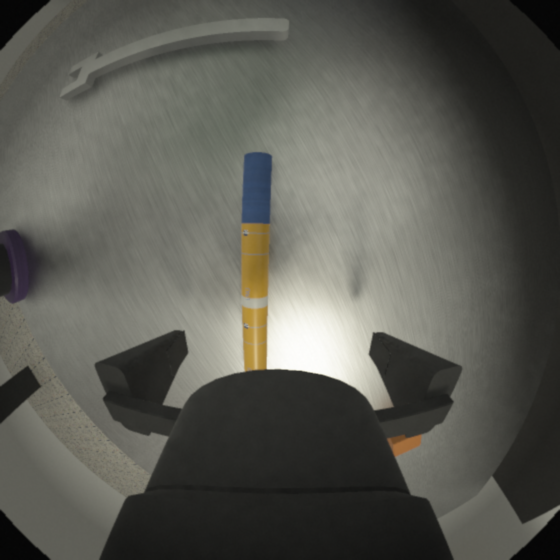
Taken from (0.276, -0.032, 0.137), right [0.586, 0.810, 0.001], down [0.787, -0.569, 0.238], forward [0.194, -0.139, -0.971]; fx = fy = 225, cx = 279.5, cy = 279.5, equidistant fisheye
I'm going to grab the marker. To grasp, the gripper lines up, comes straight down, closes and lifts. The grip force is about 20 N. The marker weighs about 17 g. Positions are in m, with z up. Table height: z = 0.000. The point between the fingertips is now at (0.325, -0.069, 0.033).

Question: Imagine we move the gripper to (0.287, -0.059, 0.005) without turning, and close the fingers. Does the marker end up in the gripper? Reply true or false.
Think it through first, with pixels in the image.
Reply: Open fingertips: (175, 267) and (338, 268)
Their height above the table: 0.005 m
Way in: clear.
The fingers overlap it by 0.012 m from their tips.
Width at the pads: 0.015 m
Once gripped, the pads press on it head-on.
Weight: about 17 g
Center of mass: (254, 274), 0.003 m horizontally from the middle of where it's gripped
The pads can hold that.
Answer: true

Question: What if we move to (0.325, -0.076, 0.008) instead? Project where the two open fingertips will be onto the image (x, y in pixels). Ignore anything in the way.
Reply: (193, 328) and (348, 331)

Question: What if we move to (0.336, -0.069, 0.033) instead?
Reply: (198, 355) and (377, 354)

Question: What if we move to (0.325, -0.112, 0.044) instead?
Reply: (139, 379) and (309, 395)

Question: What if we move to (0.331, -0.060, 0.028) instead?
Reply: (206, 337) and (383, 337)
